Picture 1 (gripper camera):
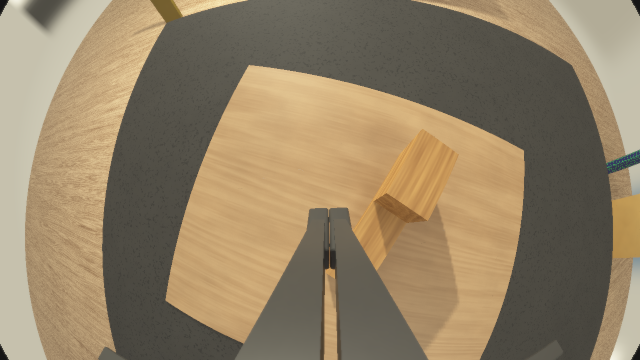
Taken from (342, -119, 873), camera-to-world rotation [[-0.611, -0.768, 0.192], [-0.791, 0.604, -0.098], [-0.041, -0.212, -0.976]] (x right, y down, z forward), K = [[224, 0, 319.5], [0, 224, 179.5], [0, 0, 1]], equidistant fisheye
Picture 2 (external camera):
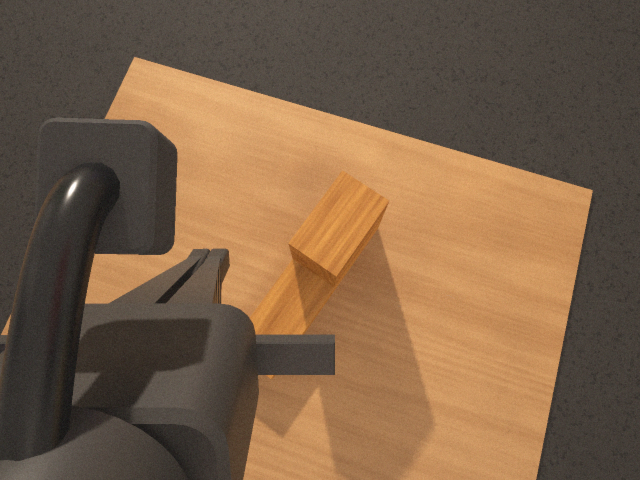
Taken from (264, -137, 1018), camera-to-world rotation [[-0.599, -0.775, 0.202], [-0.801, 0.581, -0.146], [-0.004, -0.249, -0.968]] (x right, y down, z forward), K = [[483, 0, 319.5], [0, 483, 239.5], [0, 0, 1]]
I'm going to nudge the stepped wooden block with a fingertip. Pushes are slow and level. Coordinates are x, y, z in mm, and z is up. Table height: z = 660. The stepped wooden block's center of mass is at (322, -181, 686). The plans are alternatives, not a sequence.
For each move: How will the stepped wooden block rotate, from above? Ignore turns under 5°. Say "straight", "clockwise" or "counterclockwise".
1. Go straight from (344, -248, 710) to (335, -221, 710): straight
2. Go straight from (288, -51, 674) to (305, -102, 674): straight
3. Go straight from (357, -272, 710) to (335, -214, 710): straight
